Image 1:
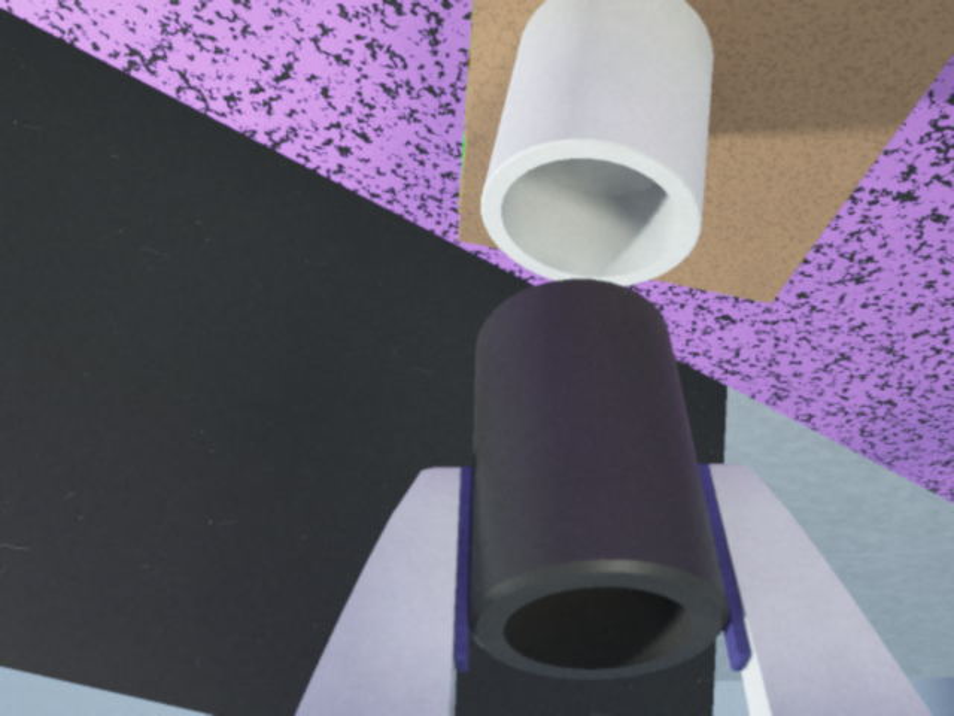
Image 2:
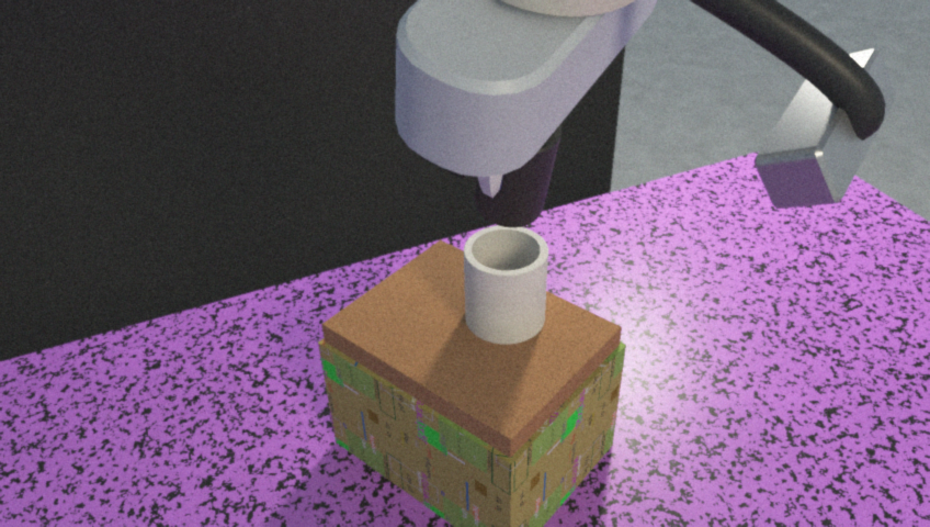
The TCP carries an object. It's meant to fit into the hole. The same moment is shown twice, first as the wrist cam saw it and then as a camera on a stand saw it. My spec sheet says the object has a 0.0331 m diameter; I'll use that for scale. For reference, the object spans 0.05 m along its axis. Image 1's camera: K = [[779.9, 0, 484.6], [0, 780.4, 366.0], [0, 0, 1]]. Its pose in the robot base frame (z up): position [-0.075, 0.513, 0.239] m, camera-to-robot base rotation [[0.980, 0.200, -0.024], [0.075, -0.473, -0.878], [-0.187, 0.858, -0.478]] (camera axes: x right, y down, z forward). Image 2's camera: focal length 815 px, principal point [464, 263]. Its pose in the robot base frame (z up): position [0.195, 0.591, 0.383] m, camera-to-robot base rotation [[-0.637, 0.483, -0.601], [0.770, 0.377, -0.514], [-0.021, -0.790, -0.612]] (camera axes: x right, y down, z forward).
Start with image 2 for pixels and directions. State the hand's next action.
Tilt the object's rear end 6 degrees left and 16 degrees away from the camera, pivoting on its leading end. Shift the object 1.2 mm left and 1.7 mm away from the camera. Then push it straight in.
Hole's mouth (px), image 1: [588, 223]
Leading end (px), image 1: [572, 352]
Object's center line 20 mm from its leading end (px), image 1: [580, 445]
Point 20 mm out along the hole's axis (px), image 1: [574, 308]
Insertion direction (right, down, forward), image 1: [0.19, -0.86, 0.48]
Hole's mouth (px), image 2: [505, 249]
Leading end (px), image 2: [509, 200]
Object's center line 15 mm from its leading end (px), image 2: [513, 179]
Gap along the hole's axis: 30.1 mm
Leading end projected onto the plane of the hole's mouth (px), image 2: [508, 251]
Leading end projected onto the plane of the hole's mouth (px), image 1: [593, 217]
